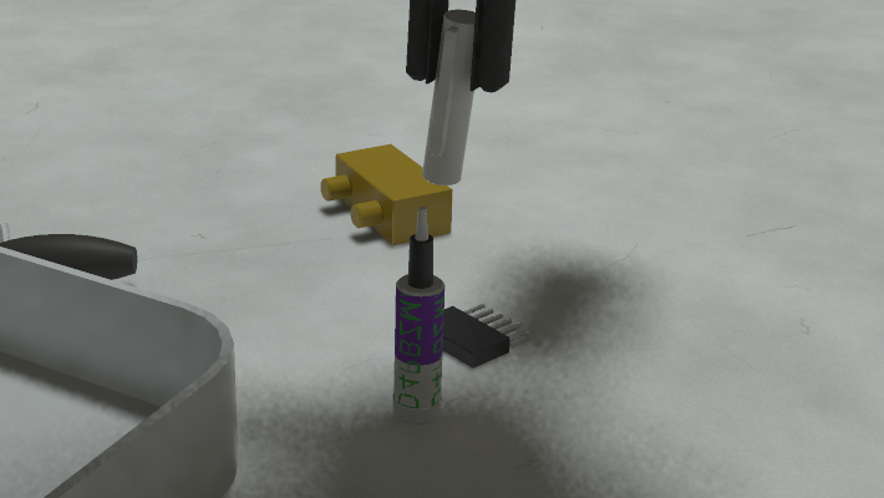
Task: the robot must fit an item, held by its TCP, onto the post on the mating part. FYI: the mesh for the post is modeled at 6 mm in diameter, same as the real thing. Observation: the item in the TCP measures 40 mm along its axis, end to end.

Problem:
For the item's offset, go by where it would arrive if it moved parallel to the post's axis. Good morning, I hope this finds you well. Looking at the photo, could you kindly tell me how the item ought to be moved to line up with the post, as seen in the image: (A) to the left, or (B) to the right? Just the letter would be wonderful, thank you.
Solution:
A
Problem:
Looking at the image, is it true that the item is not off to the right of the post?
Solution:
No
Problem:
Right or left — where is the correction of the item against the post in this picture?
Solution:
Left
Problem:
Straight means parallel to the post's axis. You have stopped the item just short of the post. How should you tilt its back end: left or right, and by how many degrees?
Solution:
Left, 5.7°
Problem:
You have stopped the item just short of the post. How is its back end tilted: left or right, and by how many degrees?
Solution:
Right, 5.7°
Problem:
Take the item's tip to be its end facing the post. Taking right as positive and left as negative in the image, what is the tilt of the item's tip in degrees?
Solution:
-5.7°
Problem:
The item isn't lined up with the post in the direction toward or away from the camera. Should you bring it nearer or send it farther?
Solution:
Nearer
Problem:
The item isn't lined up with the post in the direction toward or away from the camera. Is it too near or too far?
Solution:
Too far
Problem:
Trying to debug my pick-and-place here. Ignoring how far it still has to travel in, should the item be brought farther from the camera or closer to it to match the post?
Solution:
Closer
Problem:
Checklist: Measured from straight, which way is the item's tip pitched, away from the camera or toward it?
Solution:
The tip is pitched 2.6° away from the camera.
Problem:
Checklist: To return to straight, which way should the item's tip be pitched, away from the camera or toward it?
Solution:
The tip should be pitched 2.6° toward the camera.
